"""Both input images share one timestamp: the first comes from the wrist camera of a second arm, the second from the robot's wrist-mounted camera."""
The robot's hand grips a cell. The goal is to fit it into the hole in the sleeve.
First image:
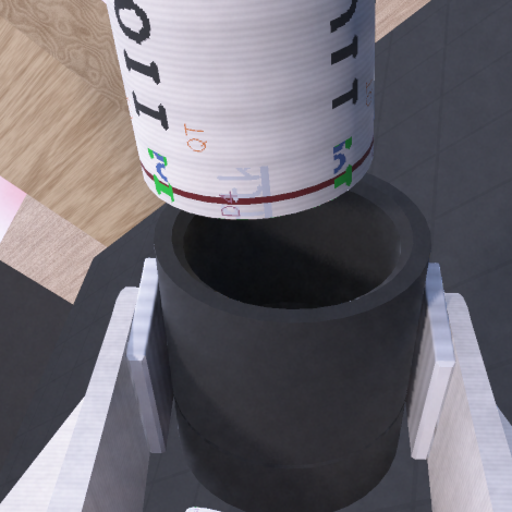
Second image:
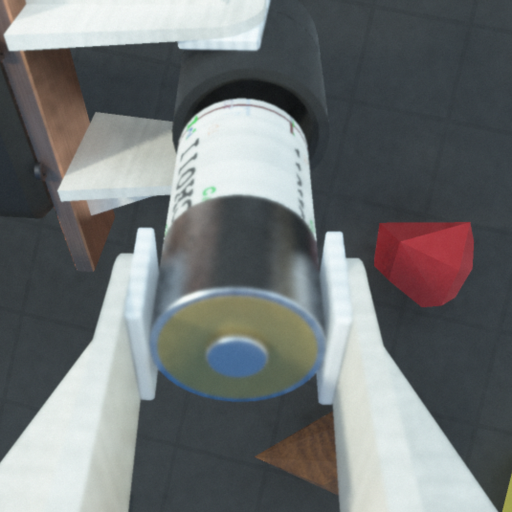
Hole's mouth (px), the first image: (292, 229)
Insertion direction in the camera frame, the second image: [0.03, -0.74, 0.68]
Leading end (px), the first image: (257, 156)
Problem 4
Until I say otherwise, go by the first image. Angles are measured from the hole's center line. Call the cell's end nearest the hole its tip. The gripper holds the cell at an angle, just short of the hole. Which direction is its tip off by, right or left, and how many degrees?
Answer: Right, 4.1 degrees
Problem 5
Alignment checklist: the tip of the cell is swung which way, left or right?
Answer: right
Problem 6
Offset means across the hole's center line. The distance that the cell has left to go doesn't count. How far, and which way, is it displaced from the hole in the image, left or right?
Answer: 4 mm left
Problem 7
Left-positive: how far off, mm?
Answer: 4 mm
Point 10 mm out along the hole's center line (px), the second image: (250, 167)
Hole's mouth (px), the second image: (250, 137)
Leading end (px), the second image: (242, 155)
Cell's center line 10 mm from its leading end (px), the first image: (249, 72)
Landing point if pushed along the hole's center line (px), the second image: (243, 122)
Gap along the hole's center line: 11 mm
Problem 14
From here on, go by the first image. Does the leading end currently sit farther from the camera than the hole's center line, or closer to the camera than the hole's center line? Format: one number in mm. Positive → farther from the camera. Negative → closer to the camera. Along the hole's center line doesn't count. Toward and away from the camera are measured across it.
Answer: -1
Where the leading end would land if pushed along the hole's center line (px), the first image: (259, 235)
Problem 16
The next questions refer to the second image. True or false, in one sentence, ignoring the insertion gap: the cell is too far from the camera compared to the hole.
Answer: False, it is not too far from the camera.
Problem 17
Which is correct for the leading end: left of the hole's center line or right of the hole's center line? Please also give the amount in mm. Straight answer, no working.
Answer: 2 mm left
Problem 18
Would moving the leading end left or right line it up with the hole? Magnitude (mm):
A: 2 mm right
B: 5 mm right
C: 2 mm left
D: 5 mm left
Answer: A
